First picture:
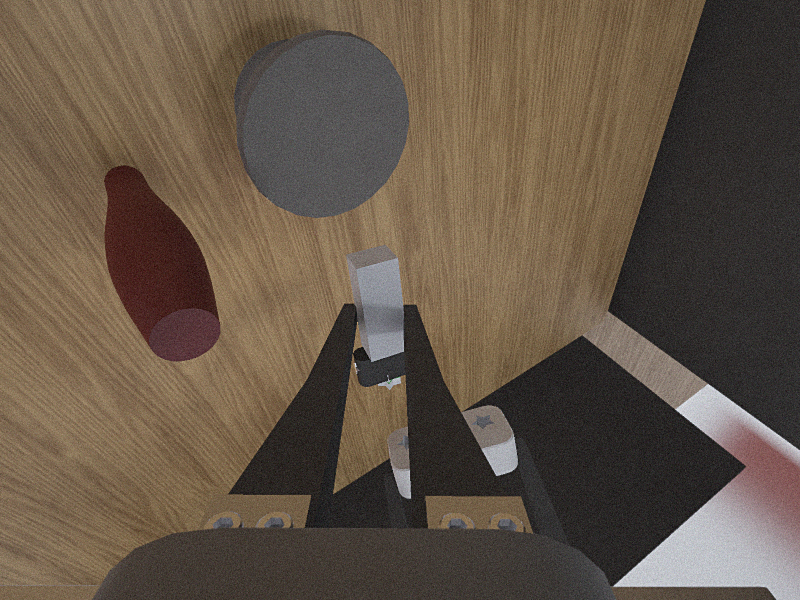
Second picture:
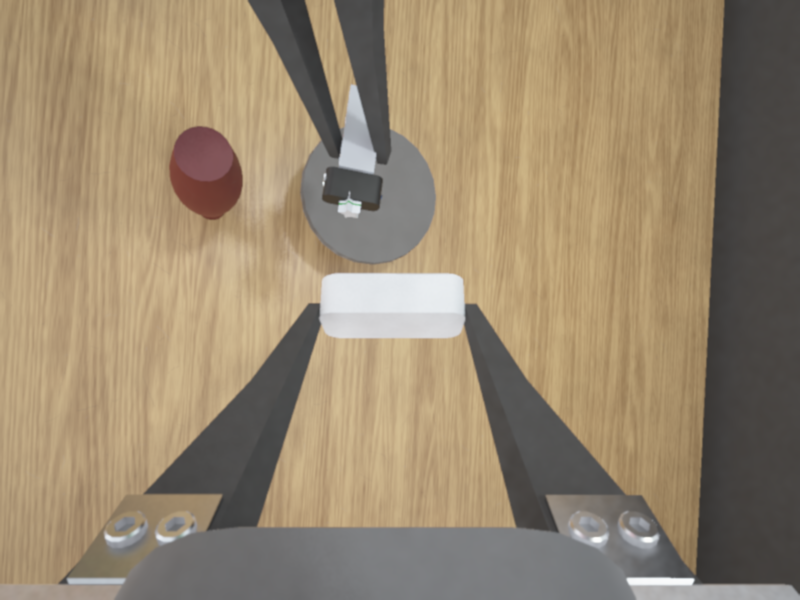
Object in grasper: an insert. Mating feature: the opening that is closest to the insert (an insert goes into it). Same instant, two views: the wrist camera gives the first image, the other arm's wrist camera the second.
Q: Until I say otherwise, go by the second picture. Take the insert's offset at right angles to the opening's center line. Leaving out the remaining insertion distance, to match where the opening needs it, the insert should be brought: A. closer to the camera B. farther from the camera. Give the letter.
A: B
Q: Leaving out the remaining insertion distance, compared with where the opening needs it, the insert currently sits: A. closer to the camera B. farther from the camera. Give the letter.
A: A
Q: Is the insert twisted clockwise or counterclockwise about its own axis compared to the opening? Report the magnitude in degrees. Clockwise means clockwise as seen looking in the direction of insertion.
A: counterclockwise, 13 degrees
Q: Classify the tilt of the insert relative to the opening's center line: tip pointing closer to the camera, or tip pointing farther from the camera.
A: farther
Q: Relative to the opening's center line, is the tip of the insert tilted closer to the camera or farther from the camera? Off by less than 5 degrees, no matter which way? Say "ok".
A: farther
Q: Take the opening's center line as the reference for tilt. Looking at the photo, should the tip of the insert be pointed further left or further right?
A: It should be pointed further right.
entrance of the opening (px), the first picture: (408, 441)
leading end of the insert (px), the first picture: (389, 382)
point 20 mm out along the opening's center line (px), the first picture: (398, 405)
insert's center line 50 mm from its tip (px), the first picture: (374, 277)
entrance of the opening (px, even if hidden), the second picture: (349, 291)
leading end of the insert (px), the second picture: (349, 214)
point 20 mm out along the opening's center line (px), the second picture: (351, 249)
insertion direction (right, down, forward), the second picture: [0.00, 0.92, -0.40]
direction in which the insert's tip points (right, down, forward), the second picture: [-0.10, 0.97, -0.24]
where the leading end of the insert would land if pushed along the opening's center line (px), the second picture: (345, 287)
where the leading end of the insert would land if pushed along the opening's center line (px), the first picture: (407, 448)
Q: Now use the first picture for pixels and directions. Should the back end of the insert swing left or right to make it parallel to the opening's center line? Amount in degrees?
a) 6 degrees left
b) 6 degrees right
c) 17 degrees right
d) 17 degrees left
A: a
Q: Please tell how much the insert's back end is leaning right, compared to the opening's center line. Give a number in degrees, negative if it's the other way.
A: +6
